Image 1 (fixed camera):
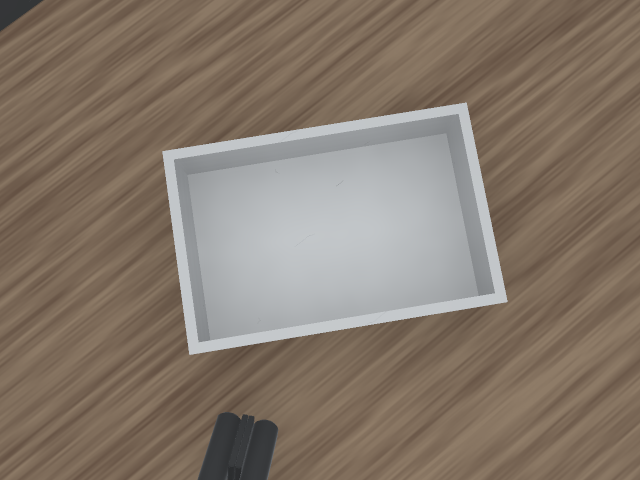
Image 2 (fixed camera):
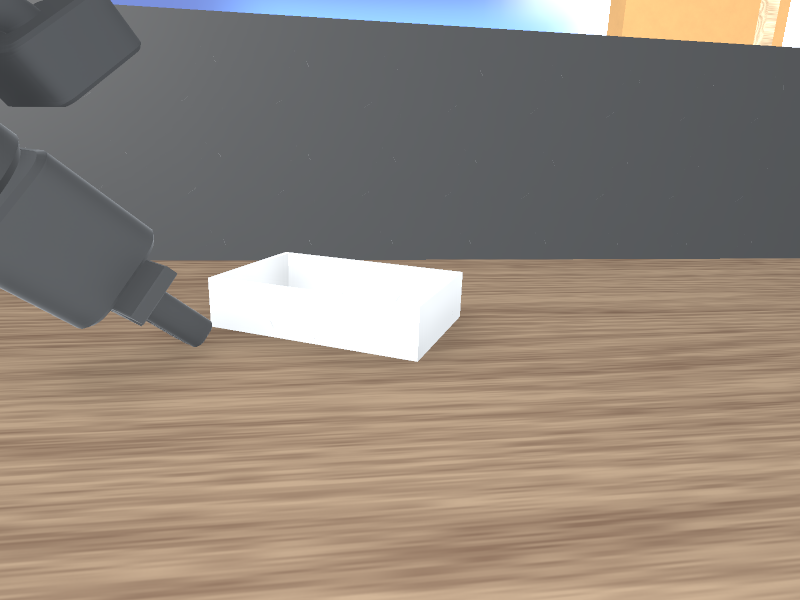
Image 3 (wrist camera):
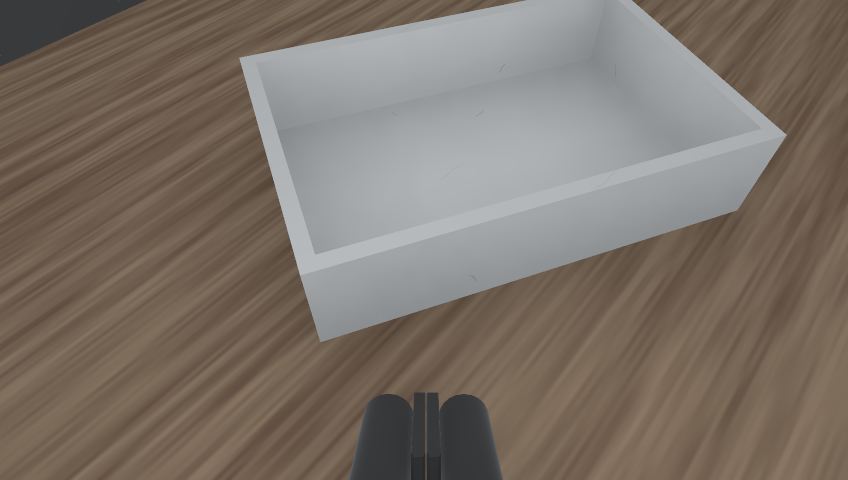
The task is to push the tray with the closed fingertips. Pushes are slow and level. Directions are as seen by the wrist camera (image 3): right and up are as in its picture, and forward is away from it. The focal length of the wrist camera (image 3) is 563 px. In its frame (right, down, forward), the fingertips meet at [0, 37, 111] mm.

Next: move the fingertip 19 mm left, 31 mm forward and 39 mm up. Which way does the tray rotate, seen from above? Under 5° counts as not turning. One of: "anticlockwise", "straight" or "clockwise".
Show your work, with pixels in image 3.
The push goes from [426, 426] to [349, 232].
In image 3, it goes mostly up.
The center of mass is at [487, 146].
The push's line passes left of the center of mass.
Pushing up, left of the center of mass, turns it clockwise.
Answer: clockwise
